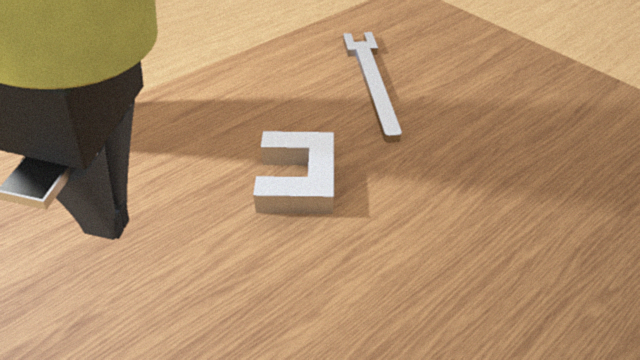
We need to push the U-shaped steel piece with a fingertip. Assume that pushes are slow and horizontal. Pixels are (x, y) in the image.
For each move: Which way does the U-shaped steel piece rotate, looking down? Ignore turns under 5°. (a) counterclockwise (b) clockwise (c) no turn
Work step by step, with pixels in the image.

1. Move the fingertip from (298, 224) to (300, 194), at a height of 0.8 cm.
Center of mass: (301, 170)
The line of the push goes through the center of mass.
That leaves almost no lever to turn it.
Answer: c
